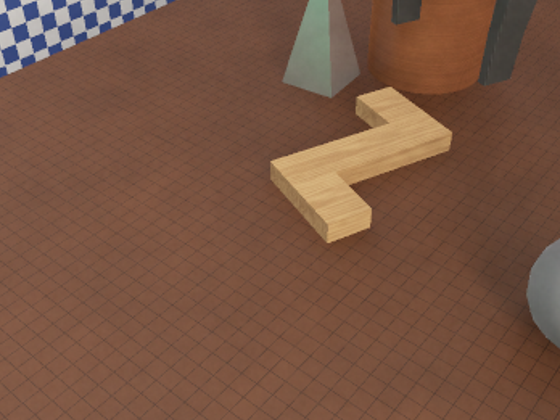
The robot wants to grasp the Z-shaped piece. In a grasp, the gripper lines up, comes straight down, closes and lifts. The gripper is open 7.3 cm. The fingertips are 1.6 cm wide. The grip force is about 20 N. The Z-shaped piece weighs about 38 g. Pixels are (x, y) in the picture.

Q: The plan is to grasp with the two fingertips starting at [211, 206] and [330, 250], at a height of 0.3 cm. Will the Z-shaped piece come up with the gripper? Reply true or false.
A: false
